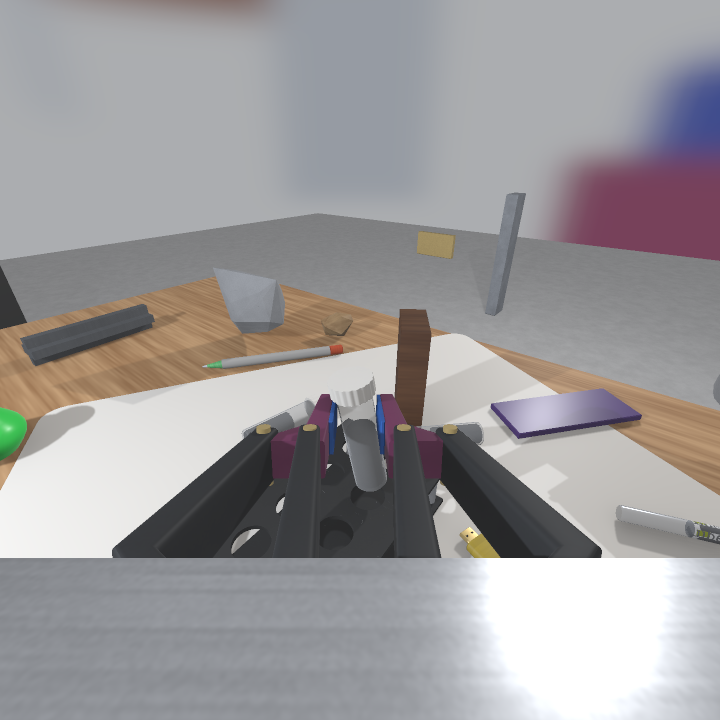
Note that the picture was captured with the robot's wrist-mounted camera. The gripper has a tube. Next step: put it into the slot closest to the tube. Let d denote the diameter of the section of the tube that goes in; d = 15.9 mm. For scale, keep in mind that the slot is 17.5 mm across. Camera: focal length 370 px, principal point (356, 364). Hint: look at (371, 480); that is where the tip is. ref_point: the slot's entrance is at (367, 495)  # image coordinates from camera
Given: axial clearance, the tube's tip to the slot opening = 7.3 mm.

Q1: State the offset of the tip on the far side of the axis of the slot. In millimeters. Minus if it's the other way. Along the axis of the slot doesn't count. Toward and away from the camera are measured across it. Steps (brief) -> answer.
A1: Tip at (371, 480), slot at (367, 495)
Gap along the axis ≈ 7.3 mm
Pushed straight in, it lands at (371, 490)
Its miss has a component of 5.2 px farther from the camera
Scale that way ≈ 1.57 px/mm
Offset = 5.2 / 1.57 = 3.3 mm
Answer: +3.3
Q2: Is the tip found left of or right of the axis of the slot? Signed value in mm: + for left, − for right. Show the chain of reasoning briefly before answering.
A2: Tip at (371, 480), slot at (367, 495)
Gap along the axis ≈ 7.3 mm
Pushed straight in, it lands at (371, 490)
Its miss has a component of 3.5 px right
Scale that way ≈ 1.98 px/mm
Offset = 3.5 / 1.98 = 1.8 mm
Answer: -1.8
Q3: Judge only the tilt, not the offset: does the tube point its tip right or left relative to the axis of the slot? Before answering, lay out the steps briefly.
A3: Tip at (371, 480)
50 mm back along its center line: (354, 399)
If it were straight, that would be at (373, 397)
The difference has a component of 19.2 px left
At about 2.31 px/mm, that's 19.2 / 2.31 = 8.3 mm
Its top leans asin(8.3 / 50) = 10° that way, so its tip points right
Answer: right
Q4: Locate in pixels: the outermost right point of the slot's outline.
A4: (385, 496)
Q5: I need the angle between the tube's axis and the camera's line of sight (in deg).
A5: 43°
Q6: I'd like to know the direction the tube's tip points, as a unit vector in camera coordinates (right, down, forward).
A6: [0.17, 0.86, 0.49]
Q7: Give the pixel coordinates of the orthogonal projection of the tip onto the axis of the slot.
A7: (367, 485)
